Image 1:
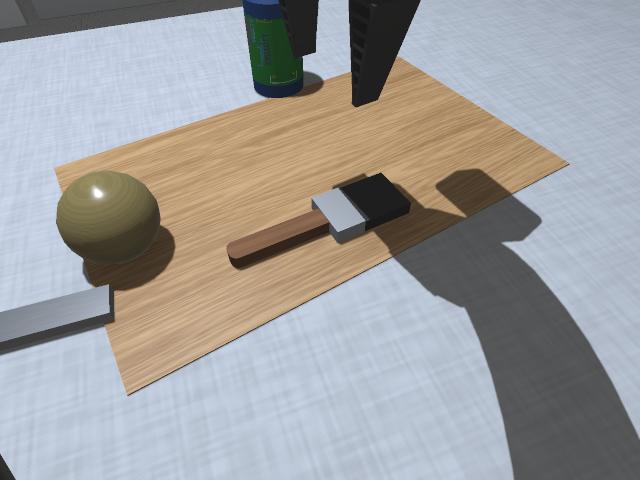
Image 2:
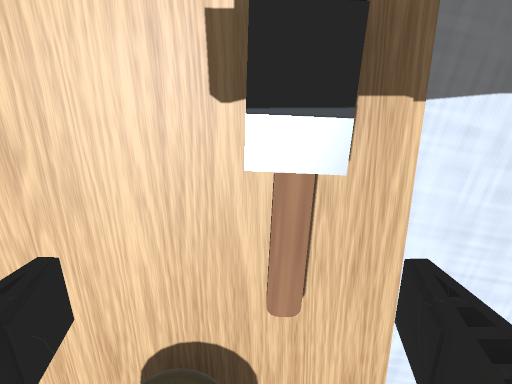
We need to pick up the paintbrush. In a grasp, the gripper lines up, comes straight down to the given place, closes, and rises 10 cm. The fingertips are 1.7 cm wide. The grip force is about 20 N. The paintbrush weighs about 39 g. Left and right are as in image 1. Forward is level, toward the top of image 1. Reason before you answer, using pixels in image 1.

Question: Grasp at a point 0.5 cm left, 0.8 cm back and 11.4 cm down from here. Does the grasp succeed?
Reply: Open fingertips: [304, 182] and [347, 231]
Their height above the table: 0.5 cm
Way in: a finger hits the paintbrush at [339, 229].
Answer: No
